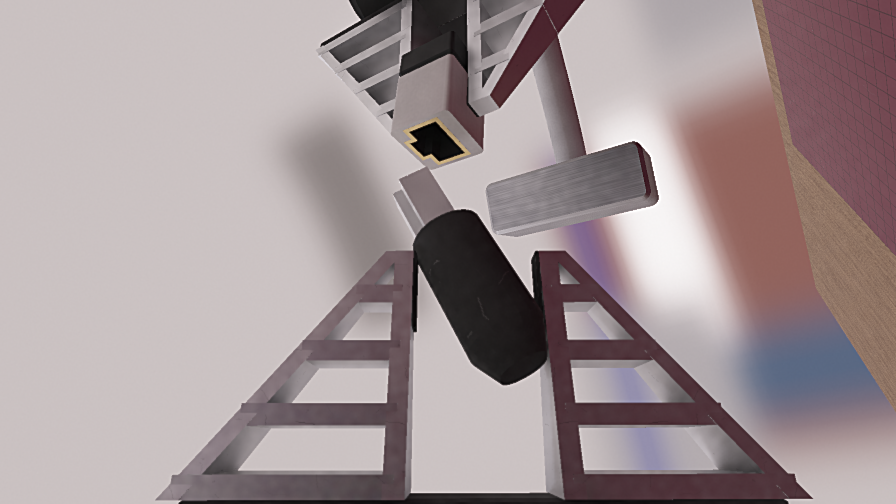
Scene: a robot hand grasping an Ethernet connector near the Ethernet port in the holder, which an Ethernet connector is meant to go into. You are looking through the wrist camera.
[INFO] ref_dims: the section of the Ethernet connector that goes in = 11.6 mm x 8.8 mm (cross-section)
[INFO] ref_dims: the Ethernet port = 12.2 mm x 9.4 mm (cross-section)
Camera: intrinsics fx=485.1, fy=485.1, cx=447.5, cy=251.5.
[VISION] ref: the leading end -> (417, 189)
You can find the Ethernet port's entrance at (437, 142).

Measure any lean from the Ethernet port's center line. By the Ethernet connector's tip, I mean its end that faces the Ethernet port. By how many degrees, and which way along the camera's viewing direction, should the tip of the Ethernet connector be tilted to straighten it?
13° toward the camera

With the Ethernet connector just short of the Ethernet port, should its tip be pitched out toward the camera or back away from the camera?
Out toward the camera

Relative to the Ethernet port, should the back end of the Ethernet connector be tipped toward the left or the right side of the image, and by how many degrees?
Toward the left side, 28 degrees

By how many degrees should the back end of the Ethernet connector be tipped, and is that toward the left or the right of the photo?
28°, toward the left.

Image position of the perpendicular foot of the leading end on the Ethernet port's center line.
(433, 184)

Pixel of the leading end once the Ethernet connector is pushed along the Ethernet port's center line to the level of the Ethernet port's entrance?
(421, 148)

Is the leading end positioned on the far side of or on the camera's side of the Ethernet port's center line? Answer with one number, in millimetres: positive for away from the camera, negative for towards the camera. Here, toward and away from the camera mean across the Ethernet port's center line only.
+2.6

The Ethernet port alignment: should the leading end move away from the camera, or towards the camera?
towards

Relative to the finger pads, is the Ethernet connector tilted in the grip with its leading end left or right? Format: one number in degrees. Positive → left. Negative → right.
+25

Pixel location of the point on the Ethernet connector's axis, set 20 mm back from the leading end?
(457, 257)

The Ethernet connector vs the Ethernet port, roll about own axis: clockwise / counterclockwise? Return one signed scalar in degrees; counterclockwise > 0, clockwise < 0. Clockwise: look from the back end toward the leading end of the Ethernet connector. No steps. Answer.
-26

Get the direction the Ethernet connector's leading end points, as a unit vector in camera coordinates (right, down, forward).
[-0.43, -0.73, 0.53]

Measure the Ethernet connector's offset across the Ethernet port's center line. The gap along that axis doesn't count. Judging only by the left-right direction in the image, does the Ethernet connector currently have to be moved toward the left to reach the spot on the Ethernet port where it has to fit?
No

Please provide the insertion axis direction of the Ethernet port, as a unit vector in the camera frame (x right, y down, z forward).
[0.06, -0.90, 0.44]
